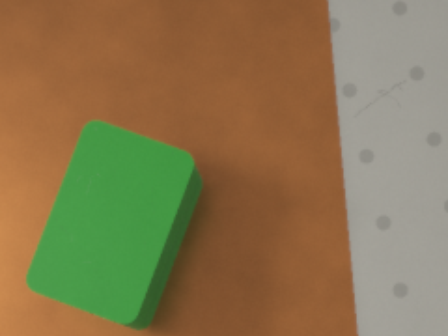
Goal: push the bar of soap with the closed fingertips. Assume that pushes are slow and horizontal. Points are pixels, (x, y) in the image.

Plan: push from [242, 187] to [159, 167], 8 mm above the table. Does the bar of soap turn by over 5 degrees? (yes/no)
yes

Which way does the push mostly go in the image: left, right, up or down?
left
